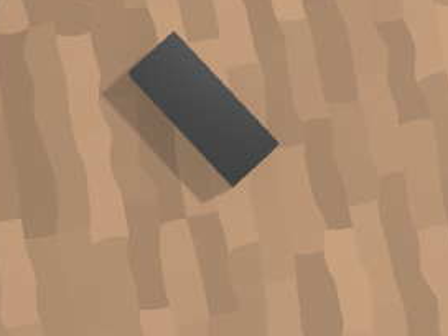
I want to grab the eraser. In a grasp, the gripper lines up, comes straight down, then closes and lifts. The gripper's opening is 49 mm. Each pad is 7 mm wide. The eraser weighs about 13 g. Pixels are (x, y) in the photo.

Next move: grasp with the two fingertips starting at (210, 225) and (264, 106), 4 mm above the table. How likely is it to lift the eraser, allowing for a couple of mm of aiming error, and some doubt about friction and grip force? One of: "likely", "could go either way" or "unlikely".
could go either way
